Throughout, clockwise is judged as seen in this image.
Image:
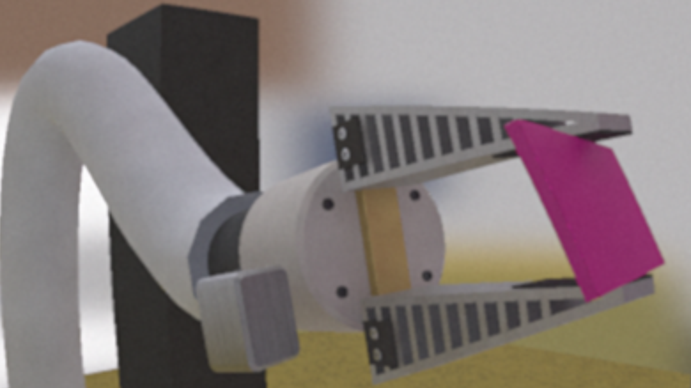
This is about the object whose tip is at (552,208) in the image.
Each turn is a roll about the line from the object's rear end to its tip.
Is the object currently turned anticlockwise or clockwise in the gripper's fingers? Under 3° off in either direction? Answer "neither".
Anticlockwise

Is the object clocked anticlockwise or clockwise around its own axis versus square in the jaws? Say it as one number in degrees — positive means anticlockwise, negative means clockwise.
18
